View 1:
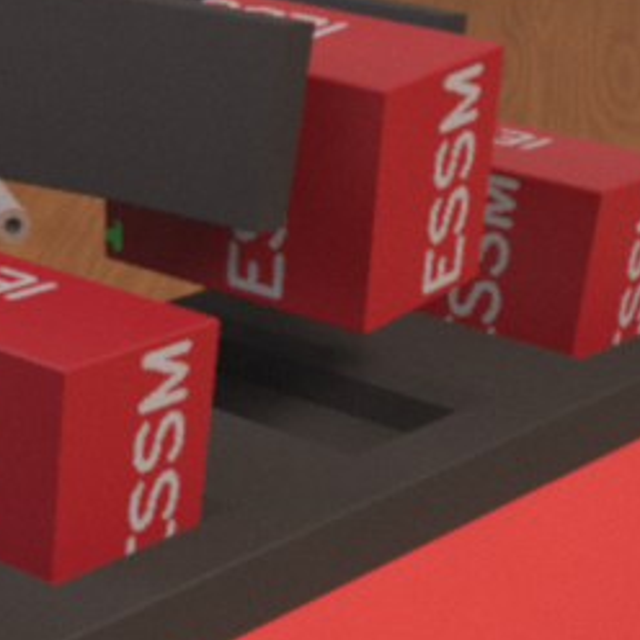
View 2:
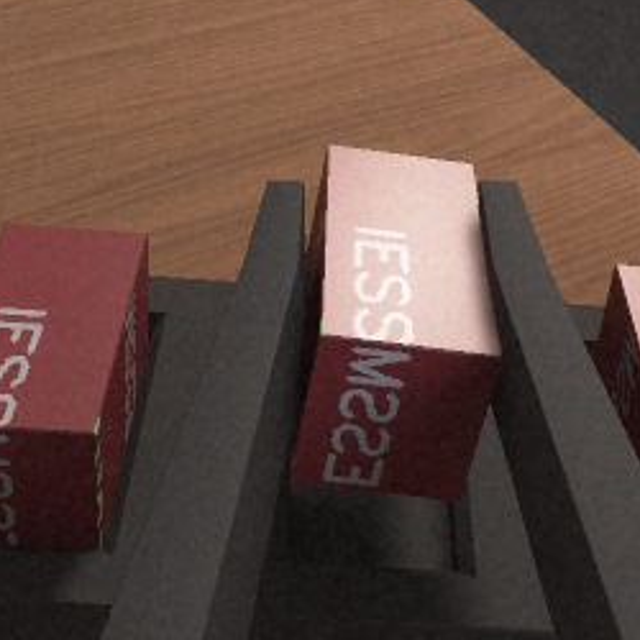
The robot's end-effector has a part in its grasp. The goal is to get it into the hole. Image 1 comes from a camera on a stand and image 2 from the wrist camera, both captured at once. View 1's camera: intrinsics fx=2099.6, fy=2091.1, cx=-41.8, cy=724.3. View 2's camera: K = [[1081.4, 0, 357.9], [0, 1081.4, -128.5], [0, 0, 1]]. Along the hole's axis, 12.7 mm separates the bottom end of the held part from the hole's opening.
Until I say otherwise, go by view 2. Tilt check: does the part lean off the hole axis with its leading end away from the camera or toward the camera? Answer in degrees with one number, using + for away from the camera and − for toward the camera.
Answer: -1
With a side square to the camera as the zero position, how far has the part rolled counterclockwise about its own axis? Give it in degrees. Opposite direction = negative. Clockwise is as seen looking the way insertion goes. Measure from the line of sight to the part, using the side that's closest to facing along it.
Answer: 12
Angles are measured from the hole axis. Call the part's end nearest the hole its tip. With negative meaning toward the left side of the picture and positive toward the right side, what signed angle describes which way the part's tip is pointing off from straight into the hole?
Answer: -5°
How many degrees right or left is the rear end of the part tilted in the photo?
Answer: 5° right.
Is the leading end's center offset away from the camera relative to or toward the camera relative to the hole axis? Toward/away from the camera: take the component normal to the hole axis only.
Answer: Toward
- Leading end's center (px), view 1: (287, 268)
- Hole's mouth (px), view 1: (275, 377)
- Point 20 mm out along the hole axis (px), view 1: (294, 208)
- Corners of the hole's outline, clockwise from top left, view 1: (89, 358), (211, 318), (466, 396), (349, 446)
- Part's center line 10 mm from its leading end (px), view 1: (293, 183)
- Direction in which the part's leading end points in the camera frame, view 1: [0.02, 0.84, 0.54]
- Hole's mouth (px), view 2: (372, 434)
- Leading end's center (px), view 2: (372, 377)
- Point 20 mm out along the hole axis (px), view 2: (384, 337)
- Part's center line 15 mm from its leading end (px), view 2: (391, 300)
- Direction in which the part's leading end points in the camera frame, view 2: [-0.17, 0.90, 0.40]
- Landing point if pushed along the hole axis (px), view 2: (365, 438)
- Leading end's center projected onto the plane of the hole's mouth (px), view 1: (275, 373)
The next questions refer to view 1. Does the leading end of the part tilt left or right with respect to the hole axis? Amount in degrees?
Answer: 3 degrees right
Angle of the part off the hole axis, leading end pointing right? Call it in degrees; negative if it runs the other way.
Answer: 3
